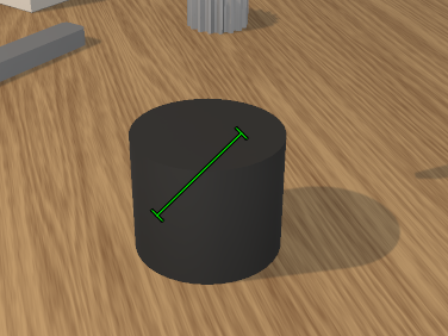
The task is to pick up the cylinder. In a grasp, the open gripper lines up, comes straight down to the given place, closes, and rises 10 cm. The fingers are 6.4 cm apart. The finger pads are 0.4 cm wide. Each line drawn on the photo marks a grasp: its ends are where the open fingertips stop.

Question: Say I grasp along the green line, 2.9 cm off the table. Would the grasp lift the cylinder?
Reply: Yes
